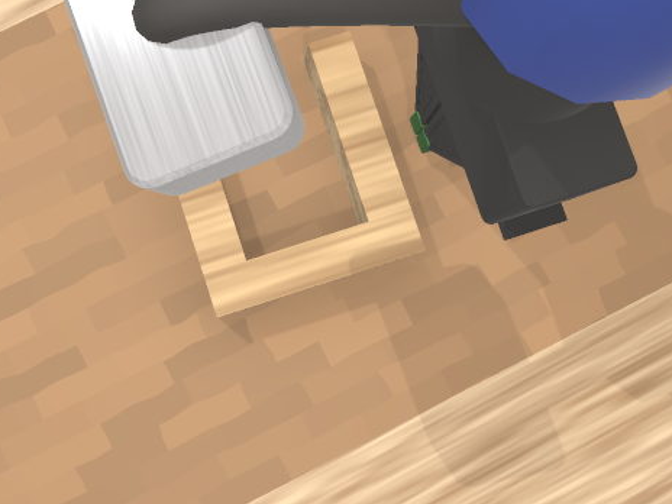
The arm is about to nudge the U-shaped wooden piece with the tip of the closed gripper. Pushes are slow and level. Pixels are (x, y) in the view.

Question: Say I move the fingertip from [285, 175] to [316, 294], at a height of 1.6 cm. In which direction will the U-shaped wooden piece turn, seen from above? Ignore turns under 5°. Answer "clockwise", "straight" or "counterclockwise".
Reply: straight
